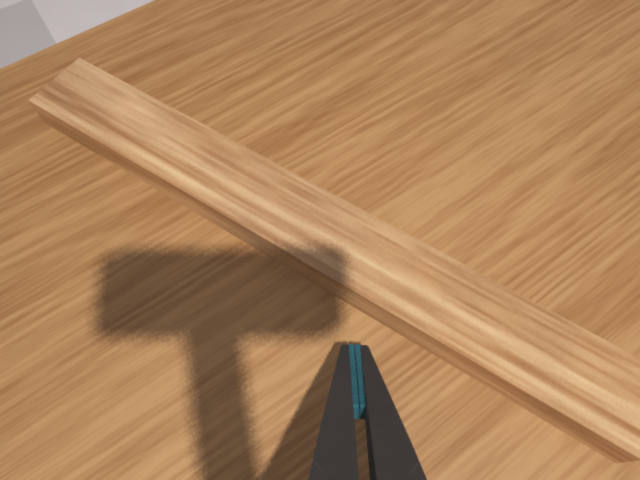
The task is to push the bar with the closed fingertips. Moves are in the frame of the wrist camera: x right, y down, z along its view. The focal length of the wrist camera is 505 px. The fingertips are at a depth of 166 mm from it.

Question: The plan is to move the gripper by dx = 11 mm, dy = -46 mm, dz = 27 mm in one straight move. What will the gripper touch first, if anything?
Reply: The bar

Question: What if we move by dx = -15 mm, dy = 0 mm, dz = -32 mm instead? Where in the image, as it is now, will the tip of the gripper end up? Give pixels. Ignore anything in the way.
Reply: [305, 376]

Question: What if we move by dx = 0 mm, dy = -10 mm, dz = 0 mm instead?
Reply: [354, 320]

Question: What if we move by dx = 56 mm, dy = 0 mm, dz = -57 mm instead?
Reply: [633, 406]
